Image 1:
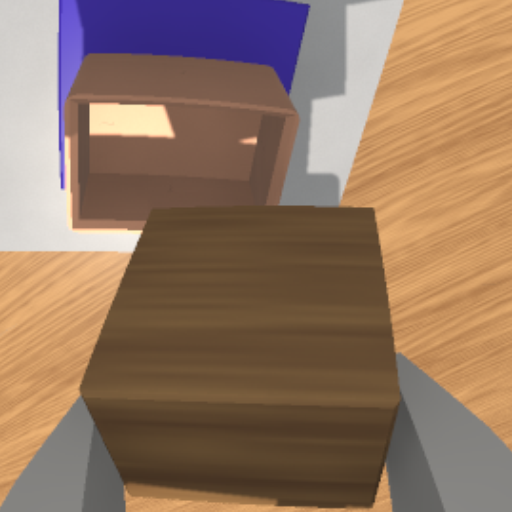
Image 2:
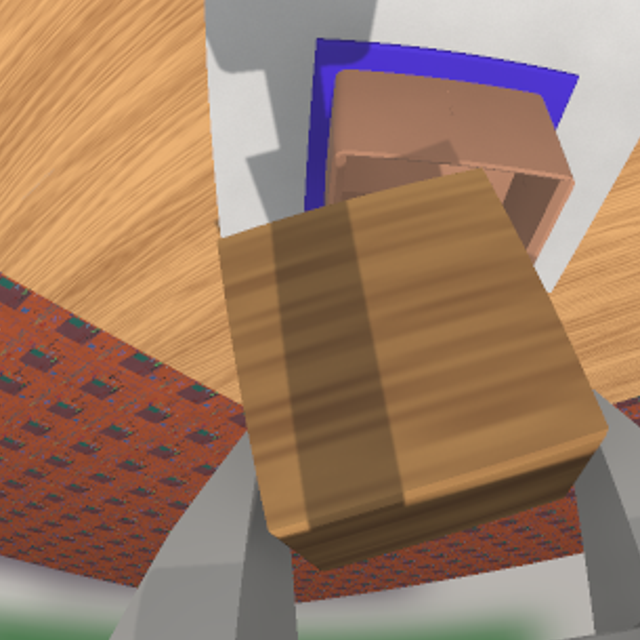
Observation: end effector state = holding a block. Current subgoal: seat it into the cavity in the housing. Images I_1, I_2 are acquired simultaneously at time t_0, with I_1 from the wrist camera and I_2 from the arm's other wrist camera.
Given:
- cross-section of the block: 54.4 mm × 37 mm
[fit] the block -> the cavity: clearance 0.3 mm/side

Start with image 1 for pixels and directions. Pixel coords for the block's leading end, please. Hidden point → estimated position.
[265, 263]
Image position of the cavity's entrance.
[176, 171]
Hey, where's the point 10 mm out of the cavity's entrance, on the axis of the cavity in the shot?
[177, 189]
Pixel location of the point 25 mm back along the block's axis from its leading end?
[257, 328]
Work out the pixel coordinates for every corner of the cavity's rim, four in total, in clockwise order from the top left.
[76, 106], [287, 120], [261, 231], [78, 223]
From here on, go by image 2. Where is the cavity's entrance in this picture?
[442, 223]
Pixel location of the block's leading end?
[360, 253]
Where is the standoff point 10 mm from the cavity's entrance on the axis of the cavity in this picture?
[446, 250]
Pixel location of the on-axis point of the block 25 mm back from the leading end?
[390, 346]
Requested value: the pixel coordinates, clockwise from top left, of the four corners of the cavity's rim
[346, 161], [562, 185], [517, 275], [334, 263]
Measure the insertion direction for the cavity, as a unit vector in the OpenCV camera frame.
[-0.07, -0.91, 0.41]
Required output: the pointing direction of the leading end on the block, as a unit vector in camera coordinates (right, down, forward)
[-0.28, -0.89, 0.36]
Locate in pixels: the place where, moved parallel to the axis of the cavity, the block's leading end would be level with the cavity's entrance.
[359, 181]
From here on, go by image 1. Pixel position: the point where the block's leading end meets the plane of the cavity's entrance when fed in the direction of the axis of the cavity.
[253, 213]
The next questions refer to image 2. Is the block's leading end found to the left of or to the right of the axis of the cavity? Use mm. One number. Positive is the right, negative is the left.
-20.4
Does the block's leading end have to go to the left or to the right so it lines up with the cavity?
right
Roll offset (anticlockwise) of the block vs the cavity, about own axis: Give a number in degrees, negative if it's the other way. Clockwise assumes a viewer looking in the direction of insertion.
14
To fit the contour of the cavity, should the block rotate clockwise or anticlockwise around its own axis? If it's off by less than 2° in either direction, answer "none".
clockwise
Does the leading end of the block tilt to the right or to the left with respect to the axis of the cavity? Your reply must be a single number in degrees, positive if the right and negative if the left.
-12
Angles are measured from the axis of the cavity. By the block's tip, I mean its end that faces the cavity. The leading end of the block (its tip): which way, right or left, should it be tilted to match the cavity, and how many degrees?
Right, 12°
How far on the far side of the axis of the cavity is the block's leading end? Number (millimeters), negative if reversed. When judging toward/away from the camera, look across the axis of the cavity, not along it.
-17.5
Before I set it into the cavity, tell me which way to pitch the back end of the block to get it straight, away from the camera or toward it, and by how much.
Toward the camera by 3°
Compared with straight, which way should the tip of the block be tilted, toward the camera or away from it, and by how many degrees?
Away from the camera, 3°
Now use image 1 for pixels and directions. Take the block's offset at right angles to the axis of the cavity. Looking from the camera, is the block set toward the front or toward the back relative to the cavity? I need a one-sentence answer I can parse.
It is set toward the back.
